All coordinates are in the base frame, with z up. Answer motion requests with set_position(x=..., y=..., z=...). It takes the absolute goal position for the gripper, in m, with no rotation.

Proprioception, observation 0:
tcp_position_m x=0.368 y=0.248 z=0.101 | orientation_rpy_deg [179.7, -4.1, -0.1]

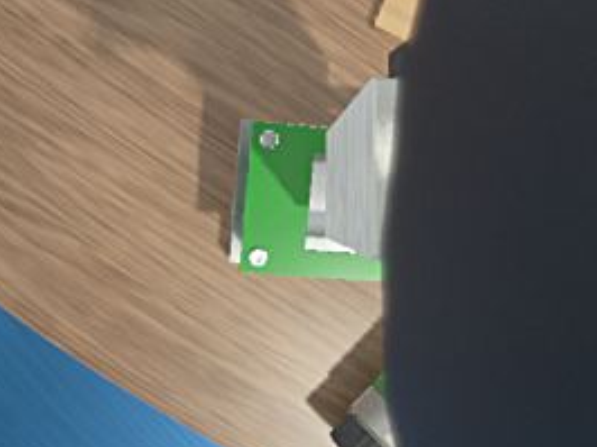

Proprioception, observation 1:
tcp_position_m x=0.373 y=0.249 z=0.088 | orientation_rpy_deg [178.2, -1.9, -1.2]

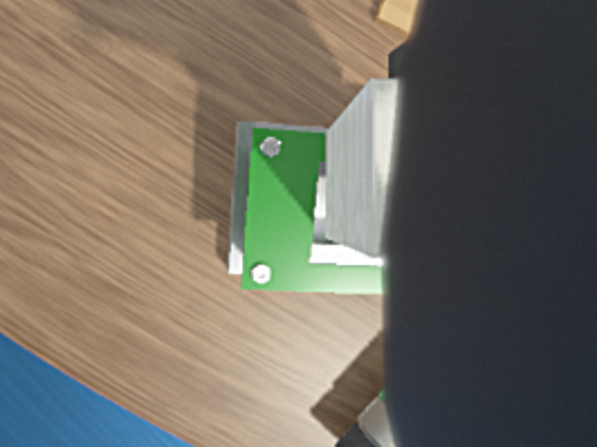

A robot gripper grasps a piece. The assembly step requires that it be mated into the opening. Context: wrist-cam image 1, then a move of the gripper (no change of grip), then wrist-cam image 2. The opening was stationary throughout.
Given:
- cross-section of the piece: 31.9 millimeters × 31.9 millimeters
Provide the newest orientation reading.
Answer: [178.2, -1.9, -1.2]

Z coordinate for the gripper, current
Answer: 0.088 m

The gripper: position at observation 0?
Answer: x=0.368 y=0.248 z=0.101
